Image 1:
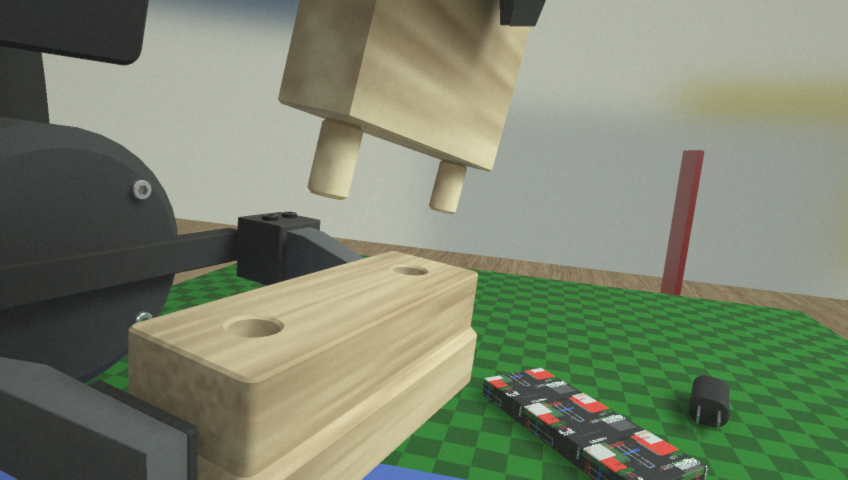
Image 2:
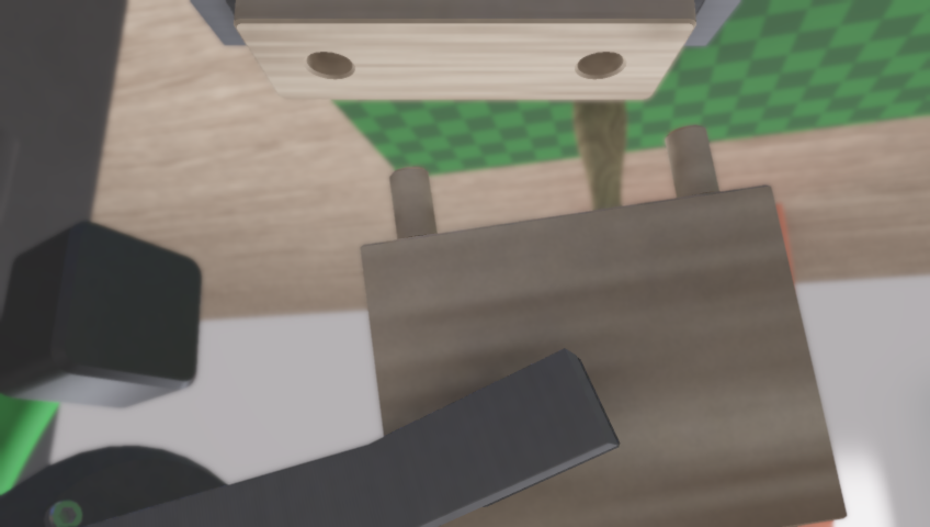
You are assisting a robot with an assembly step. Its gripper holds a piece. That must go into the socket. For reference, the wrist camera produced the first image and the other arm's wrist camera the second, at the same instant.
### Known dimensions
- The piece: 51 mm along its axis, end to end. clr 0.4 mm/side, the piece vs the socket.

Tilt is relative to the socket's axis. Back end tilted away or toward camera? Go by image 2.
away

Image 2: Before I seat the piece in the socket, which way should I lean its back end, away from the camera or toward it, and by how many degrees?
Toward the camera, by 5 degrees.

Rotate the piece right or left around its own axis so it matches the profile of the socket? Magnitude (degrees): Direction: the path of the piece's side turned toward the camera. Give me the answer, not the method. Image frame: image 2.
right, 1°

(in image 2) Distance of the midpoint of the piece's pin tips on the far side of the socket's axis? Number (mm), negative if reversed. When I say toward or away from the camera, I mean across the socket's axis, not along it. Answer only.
1.0

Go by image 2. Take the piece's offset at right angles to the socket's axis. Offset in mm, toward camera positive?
-1.0 mm

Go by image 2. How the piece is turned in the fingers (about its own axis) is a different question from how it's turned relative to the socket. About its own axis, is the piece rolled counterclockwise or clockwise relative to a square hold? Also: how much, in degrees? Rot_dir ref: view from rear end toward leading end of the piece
clockwise, 25°

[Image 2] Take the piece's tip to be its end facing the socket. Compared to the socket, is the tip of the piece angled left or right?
Left.

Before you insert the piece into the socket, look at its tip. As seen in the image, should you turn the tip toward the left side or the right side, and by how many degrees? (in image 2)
The right side, 8 degrees

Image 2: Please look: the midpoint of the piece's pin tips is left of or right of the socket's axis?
right

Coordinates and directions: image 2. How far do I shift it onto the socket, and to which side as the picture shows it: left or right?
11.3 mm to the left

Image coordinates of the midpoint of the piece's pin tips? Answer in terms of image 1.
(395, 205)

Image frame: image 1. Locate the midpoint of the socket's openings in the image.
(347, 291)

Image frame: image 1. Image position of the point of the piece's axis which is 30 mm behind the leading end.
(439, 27)

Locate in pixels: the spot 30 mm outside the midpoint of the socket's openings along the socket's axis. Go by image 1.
(365, 94)

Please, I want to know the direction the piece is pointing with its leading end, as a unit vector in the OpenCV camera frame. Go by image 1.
[-0.25, 0.96, 0.11]

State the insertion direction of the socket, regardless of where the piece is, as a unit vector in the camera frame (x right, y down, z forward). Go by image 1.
[-0.12, 0.97, 0.21]

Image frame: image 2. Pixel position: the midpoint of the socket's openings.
(464, 66)

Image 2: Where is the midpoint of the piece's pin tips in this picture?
(546, 151)

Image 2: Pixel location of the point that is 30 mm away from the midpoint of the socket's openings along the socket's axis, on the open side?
(464, 271)

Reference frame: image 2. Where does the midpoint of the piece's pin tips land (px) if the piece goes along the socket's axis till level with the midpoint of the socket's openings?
(543, 66)

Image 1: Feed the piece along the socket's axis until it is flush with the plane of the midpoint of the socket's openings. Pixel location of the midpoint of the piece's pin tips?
(387, 278)
